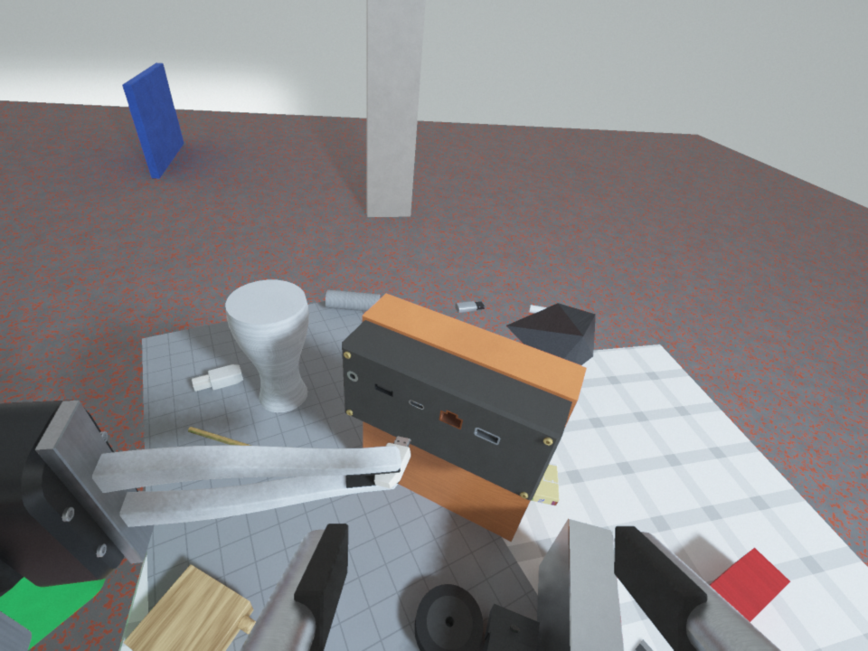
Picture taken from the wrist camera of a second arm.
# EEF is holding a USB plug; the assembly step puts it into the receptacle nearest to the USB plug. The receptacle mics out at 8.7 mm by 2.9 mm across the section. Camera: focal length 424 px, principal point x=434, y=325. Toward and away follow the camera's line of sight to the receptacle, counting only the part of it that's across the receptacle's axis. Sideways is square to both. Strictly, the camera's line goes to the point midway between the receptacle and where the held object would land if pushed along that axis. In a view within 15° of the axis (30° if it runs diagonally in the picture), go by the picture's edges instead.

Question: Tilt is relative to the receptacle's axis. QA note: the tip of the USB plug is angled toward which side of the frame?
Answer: Left

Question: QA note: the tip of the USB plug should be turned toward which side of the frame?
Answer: Right

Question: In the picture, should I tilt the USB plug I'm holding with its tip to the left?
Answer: No

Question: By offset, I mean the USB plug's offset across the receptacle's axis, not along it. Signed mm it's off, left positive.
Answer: -4.8 mm

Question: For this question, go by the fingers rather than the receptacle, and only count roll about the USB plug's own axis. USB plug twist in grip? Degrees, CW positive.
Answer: -14.0°

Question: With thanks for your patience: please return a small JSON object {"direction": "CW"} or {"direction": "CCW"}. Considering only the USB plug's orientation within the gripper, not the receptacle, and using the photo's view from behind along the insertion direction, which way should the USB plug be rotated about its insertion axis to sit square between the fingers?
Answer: {"direction": "CW"}

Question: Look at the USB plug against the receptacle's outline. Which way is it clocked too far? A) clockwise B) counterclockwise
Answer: B

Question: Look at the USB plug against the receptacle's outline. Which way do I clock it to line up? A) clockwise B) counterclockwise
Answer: A

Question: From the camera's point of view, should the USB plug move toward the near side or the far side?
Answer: Toward the far side.

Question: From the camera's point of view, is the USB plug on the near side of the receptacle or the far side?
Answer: The near side.

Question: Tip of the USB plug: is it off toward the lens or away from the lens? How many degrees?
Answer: Away from the lens, 3.4°

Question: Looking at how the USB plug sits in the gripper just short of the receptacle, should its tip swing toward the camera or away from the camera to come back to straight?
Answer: Its tip should swing 3.4° toward the camera.

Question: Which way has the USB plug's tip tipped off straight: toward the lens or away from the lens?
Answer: Away from the lens, by 3.4°.
